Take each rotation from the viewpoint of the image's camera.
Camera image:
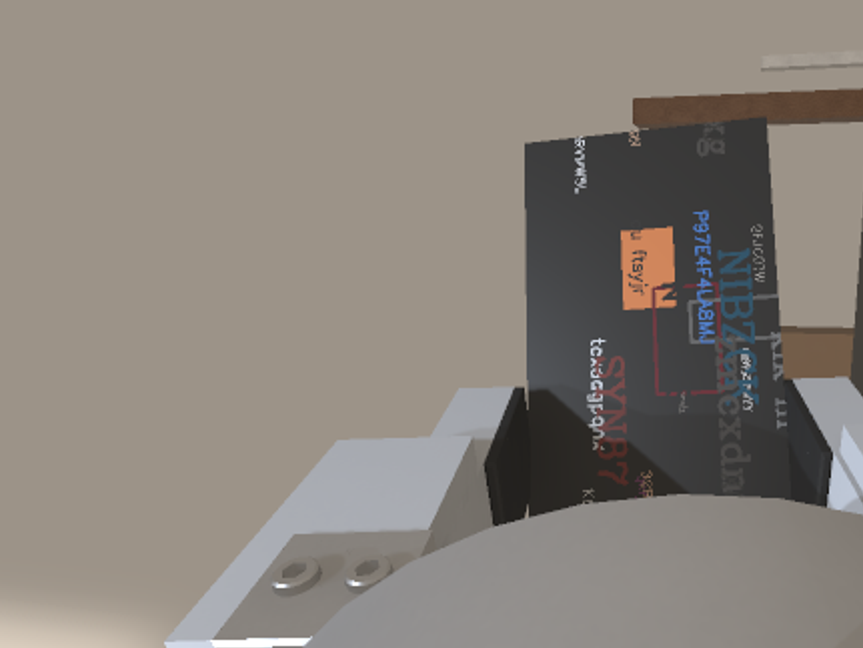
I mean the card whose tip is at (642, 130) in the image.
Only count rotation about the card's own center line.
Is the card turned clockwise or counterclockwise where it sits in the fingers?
Counterclockwise
